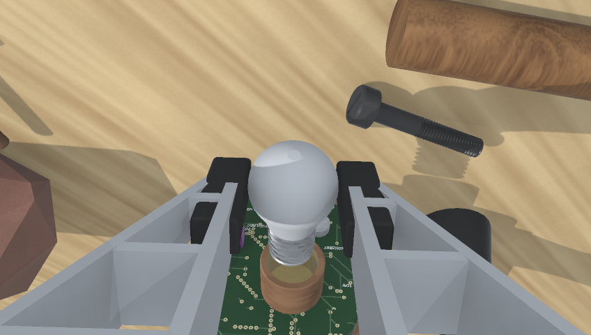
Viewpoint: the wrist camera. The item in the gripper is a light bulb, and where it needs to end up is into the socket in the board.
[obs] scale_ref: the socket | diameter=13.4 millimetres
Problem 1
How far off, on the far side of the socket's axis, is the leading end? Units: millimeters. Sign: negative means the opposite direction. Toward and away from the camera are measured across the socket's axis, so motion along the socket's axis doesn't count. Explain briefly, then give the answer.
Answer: Leading end at [291, 247], socket at [292, 260]
Gap along the axis ≈ 3.4 mm
Pushed straight in, it lands at [291, 254]
Its miss has a component of 5.6 px farther from the camera
Scale that way ≈ 3.27 px/mm
Offset = 5.6 / 3.27 = 1.7 mm
Answer: 1.7
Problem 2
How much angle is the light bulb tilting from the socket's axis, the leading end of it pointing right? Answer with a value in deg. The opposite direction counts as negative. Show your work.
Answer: Leading end at [291, 247]
30 mm back along its center line: [293, 171]
If it were straight, that would be at [293, 171]
The difference has a component of 0.0 px left
At about 4.58 px/mm, that's 0.0 / 4.58 = 0.0 mm
Its tail end leans asin(0.0 / 30) = 0° that way
Answer: 0
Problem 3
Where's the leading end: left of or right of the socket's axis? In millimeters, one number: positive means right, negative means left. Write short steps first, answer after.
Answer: Leading end at [291, 247], socket at [292, 260]
Gap along the axis ≈ 3.4 mm
Pushed straight in, it lands at [291, 254]
Its miss has a component of 1.7 px left
Scale that way ≈ 3.82 px/mm
Offset = 1.7 / 3.82 = 0.4 mm
Answer: -0.4
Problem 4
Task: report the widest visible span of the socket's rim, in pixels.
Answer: 51 px
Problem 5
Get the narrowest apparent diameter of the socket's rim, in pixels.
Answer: 44 px
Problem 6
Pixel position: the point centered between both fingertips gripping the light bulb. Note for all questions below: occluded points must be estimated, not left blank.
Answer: [293, 174]
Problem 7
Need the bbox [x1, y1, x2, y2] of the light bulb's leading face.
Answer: [269, 229, 313, 266]
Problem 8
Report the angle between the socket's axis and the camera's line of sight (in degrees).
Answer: 32°
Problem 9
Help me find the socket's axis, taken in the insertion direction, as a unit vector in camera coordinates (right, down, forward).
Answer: [-0.02, 0.66, 0.75]
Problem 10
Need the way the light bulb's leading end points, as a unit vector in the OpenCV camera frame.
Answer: [-0.02, 0.66, 0.75]
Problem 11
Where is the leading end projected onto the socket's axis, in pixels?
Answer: [292, 253]
